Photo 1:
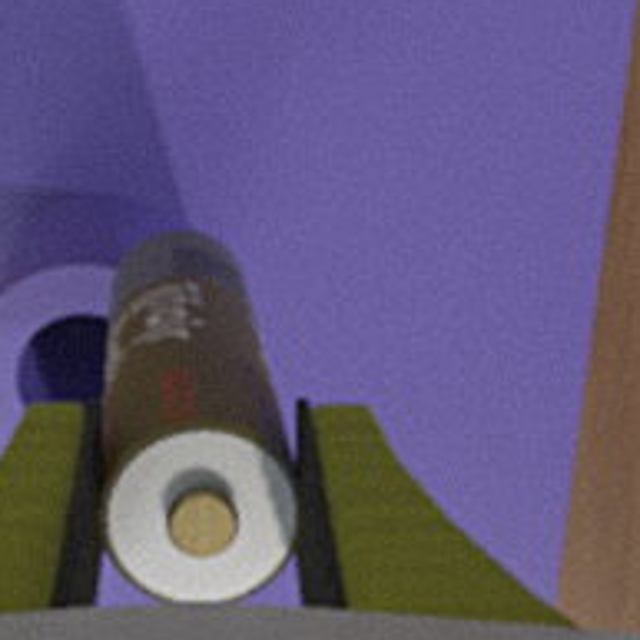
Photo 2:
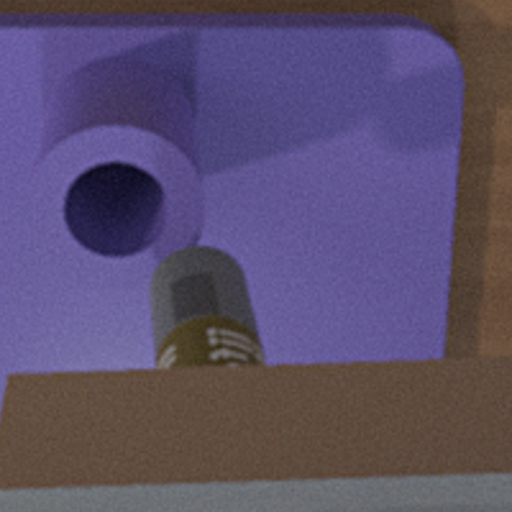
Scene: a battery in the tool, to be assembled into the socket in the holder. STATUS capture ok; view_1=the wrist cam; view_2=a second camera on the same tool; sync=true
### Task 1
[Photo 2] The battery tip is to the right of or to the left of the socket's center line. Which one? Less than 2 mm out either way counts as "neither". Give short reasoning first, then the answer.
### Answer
Tip at [197, 287], socket at [115, 210]
Gap along the axis ≈ 4.3 mm
Pushed straight in, it lands at [196, 271]
Its miss has a component of 77.4 px right
Scale that way ≈ 6.73 px/mm
Offset = 77.4 / 6.73 = 11.5 mm
=> right
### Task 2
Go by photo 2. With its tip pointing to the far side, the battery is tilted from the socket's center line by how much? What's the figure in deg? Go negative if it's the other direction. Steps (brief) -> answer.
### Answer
Tip at [197, 287]
10 mm back along its center line: [205, 331]
If it were straight, that would be at [202, 328]
The difference has a component of 3.0 px to the far side
At about 6.53 px/mm, that's 3.0 / 6.53 = 0.5 mm
Its rear end leans asin(0.5 / 10) = 3° that way, so its tip points to the near side
=> -3
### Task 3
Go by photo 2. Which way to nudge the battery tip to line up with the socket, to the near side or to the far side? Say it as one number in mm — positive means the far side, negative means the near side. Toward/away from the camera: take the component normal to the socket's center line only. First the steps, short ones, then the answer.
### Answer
Photo 2: tip at [197, 287], socket at [115, 210]
Photo 1: tip at [179, 293], socket at [85, 379]
Let g be the gap along the axis, d the offset away from photo 2's camera, and s the offset to the right in photo 2
s ≈ 11.5 mm
In photo 2 it looks 10.5 mm out along the axis: 0.47 g + 0.88 d - 0.07 s = 10.5
In photo 1 it looks 7.8 mm across the axis (right is positive): 0.98 d - 0.21 s = 7.8
Solving: g = 4.5 mm, d = 10.4 mm
=> -10.4
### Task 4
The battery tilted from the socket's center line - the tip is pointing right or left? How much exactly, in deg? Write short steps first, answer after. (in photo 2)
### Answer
Tip at [197, 287]
10 mm back along its center line: [205, 331]
If it were straight, that would be at [202, 328]
The difference has a component of 2.5 px right
At about 7.36 px/mm, that's 2.5 / 7.36 = 0.3 mm
Its rear end leans asin(0.3 / 10) = 2° that way, so its tip points left
=> left, 2 deg
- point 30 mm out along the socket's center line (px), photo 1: [58, 514]
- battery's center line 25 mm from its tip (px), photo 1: [188, 382]
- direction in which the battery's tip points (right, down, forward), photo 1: [-0.05, -0.26, 0.97]
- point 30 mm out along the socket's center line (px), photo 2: [111, 334]
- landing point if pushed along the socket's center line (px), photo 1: [179, 280]
